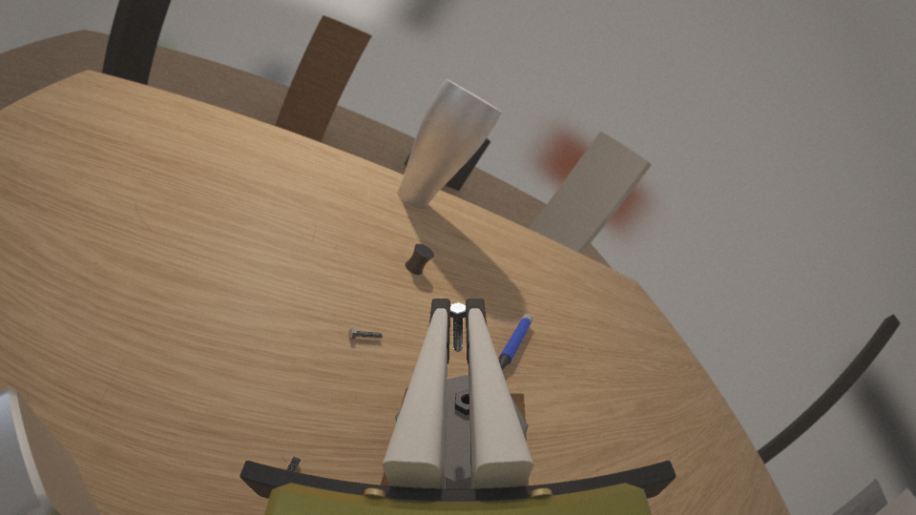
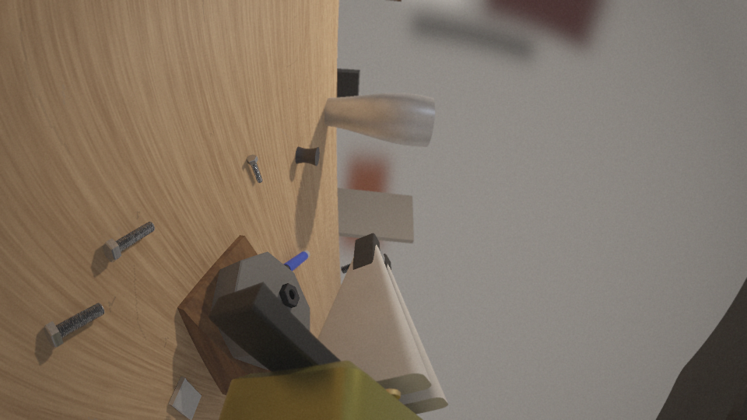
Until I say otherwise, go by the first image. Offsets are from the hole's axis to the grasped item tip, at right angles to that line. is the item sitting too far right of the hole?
no
